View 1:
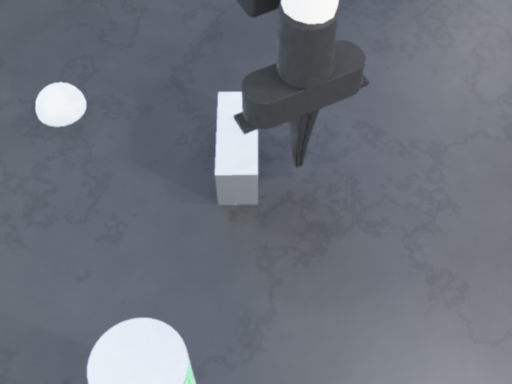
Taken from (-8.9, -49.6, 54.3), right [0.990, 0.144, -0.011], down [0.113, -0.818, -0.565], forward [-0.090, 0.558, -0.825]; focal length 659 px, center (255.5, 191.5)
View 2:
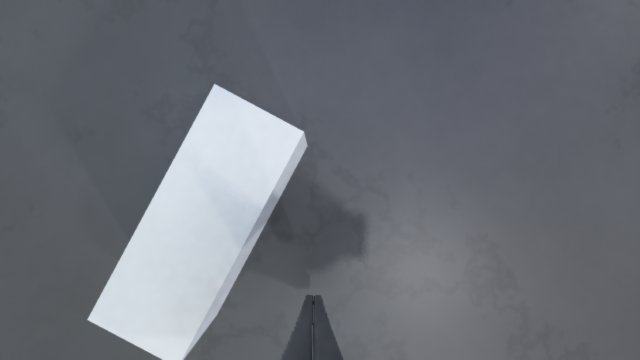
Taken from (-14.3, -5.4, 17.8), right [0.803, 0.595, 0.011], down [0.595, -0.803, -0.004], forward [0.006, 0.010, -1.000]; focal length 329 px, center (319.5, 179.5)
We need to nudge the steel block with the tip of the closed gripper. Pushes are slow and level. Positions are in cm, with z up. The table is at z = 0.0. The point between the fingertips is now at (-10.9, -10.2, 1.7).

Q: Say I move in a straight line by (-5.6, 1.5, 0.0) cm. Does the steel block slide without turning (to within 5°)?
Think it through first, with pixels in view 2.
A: The push goes from (313, 301) to (240, 208).
In view 2, it goes mostly up.
The center of mass is at (216, 218). Projected to the push's height, it's at (221, 216).
The push's line passes right of the center of mass.
Pushing up, right of the center of mass, turns it counterclockwise.
Answer: No.
